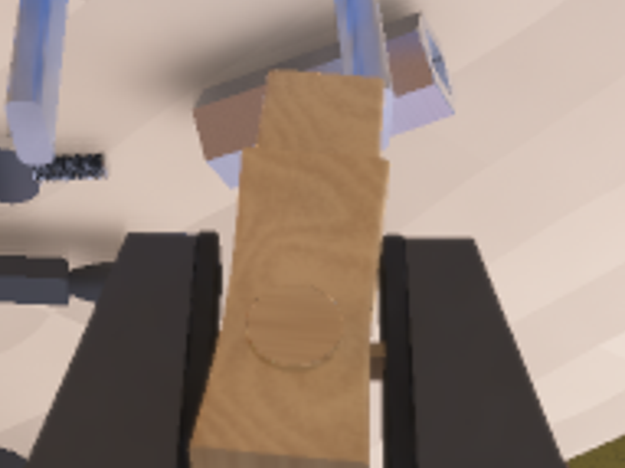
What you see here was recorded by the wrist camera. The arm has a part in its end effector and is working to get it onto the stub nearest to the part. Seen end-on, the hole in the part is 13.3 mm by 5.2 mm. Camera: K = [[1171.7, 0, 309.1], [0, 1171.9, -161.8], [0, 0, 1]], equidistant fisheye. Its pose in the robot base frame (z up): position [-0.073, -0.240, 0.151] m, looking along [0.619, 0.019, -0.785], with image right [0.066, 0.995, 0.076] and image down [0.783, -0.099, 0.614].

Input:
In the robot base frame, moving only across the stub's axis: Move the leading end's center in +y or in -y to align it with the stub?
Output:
+y
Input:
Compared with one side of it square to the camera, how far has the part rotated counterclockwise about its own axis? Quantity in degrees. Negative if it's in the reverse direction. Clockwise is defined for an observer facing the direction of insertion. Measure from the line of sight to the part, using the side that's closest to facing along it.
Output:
3
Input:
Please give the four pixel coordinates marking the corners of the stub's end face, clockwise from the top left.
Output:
[356, 89], [394, 87], [388, 151], [352, 154]
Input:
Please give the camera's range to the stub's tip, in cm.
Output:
14.2 cm
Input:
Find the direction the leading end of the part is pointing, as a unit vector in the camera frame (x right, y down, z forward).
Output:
[0.09, -0.57, 0.82]
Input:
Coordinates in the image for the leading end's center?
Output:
[324, 134]
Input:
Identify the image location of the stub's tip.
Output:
[372, 121]
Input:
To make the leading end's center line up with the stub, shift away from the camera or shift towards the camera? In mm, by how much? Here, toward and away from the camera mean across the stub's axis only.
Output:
away, 5 mm
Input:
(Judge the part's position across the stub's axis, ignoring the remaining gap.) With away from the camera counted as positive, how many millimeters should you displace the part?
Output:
5 mm
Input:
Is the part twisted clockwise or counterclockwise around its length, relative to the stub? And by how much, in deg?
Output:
0°
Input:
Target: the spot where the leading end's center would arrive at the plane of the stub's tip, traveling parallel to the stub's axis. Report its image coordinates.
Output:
[321, 104]
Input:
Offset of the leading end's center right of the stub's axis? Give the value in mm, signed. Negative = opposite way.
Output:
-6
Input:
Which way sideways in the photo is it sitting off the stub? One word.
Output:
left
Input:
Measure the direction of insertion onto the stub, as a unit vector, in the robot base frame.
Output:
[0.00, 0.00, -1.00]
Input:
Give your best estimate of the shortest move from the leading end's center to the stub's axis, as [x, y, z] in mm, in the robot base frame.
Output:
[4.3, 6.0, 0.0]
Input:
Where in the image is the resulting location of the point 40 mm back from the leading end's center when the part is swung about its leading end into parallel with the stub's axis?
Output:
[359, 458]
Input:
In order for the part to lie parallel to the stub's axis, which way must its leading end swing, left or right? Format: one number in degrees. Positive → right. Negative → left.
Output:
-9
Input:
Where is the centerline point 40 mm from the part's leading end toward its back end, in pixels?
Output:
[287, 448]
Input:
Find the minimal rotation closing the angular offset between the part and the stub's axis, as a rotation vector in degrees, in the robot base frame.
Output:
[-9, 4, 0]
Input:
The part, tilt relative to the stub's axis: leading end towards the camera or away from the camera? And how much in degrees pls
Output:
away, 4°
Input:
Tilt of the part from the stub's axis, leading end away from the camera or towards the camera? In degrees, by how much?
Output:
away, 4°
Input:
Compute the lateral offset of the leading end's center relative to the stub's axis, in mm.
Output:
7 mm
